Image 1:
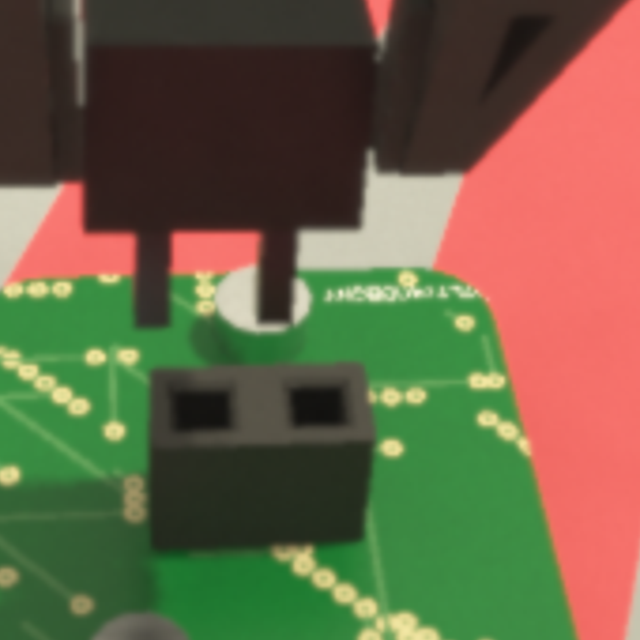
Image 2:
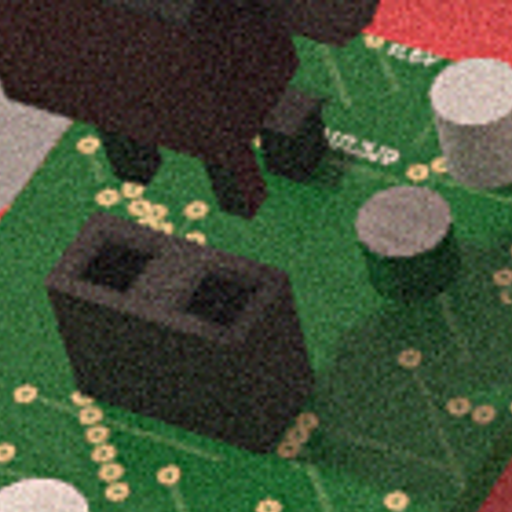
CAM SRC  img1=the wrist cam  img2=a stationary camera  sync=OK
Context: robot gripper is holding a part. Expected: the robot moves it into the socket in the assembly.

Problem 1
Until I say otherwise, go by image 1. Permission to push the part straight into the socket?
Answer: Not yet. Swing the part's top 5° toward the camera, pivoting on its bottom. Move the part 3.6 mm right and 1.2 mm away from the camera. Then slide it straight in.
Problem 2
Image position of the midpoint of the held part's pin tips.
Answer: (212, 315)
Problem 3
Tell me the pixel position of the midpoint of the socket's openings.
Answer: (261, 403)
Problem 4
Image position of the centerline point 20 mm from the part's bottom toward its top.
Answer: (223, 55)
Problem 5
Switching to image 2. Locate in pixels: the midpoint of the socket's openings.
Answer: (165, 278)
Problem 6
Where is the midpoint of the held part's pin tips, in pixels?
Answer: (192, 186)
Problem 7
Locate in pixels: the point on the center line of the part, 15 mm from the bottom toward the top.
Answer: (134, 31)
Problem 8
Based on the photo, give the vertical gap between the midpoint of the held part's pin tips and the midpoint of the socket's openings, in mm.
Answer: 9.4 mm
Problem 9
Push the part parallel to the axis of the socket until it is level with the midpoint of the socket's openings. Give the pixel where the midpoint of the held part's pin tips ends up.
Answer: (218, 285)
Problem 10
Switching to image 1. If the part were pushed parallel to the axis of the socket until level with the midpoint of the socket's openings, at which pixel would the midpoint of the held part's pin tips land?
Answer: (208, 413)
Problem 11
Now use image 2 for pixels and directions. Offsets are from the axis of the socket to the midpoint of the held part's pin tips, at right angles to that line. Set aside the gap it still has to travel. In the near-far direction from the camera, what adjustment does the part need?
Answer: Move it farther from the camera.
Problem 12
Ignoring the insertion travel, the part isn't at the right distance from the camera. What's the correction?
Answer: Move it farther from the camera.
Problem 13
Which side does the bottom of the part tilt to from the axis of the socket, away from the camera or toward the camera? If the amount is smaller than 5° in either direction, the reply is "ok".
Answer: ok
